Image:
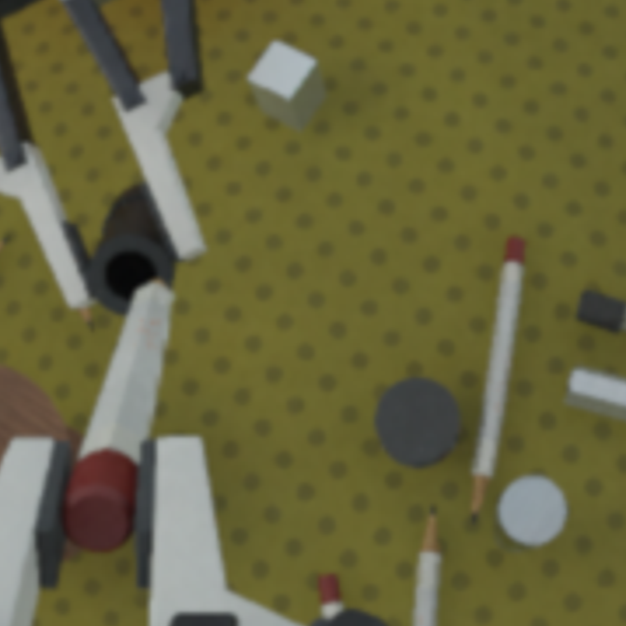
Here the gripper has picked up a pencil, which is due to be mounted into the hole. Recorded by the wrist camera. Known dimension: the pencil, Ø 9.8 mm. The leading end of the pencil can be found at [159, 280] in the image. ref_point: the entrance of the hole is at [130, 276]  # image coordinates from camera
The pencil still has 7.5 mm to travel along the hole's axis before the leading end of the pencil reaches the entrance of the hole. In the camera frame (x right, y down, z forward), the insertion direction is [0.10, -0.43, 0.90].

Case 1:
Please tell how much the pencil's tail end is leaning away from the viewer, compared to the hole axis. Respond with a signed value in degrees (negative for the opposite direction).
-6

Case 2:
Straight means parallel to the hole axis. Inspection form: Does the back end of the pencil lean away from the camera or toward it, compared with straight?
The back end leans 6° toward the camera.

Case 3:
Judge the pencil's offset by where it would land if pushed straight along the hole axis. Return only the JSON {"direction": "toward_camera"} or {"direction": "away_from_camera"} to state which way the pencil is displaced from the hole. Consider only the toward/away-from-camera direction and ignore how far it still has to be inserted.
{"direction": "toward_camera"}

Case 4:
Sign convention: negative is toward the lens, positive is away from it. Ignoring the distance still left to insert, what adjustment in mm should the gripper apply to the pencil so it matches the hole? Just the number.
4

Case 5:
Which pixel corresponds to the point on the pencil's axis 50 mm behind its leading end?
[146, 330]

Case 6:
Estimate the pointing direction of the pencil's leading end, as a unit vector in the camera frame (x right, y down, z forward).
[0.08, -0.34, 0.94]

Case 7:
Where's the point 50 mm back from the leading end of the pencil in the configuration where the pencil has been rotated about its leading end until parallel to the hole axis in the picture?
[143, 351]

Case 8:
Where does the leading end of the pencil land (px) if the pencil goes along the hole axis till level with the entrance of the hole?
[161, 272]
